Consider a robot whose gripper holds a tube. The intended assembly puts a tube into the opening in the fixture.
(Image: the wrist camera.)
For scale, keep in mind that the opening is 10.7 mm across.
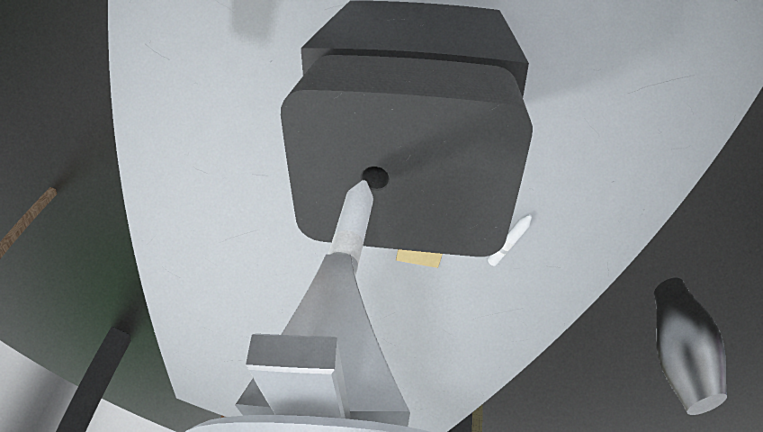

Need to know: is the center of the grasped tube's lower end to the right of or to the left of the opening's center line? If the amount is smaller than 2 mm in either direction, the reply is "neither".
Left
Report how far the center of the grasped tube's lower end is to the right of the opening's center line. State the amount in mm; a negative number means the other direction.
-3.8
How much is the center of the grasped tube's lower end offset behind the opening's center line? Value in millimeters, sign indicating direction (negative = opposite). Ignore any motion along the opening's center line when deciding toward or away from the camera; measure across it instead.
0.9
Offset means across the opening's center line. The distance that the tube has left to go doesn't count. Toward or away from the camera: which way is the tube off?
Away from the camera
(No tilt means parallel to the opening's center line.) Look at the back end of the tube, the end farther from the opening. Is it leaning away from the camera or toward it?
Away
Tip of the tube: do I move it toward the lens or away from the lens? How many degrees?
Away from the lens, 2°
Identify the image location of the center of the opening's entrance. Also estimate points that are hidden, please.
(375, 178)
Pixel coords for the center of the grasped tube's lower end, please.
(363, 182)
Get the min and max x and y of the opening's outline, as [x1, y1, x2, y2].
[361, 167, 388, 189]
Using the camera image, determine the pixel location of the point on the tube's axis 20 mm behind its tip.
(354, 217)
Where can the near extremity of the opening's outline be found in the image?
(378, 167)
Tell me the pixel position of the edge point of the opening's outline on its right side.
(388, 182)
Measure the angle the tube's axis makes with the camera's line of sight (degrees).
39
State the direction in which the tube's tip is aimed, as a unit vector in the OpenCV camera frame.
[0.14, -0.67, 0.73]
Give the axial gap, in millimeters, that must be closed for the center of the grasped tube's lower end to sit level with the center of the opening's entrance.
3.4 mm
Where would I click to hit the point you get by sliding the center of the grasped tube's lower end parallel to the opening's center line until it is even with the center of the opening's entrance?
(365, 177)
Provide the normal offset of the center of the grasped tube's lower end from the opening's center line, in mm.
3.9
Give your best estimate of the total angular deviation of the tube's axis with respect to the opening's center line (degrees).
2
